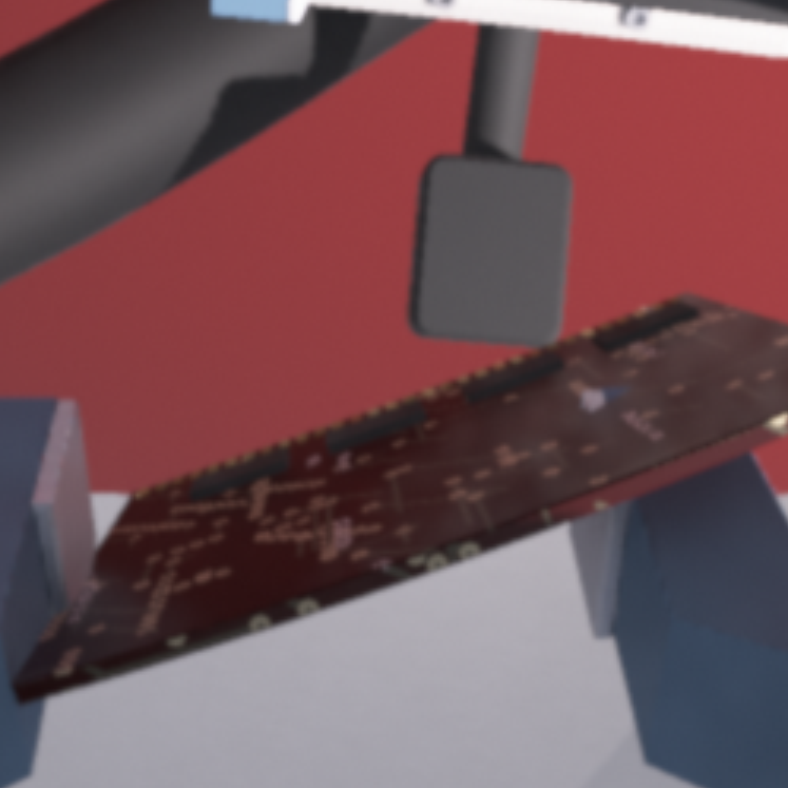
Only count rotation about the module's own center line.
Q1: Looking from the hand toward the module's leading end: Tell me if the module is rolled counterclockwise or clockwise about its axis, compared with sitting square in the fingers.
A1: Counterclockwise
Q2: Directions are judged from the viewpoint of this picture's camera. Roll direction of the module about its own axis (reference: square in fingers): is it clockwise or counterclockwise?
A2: Counterclockwise
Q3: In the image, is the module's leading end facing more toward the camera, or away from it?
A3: Away
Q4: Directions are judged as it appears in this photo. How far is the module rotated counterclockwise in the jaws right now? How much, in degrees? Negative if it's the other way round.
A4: 19
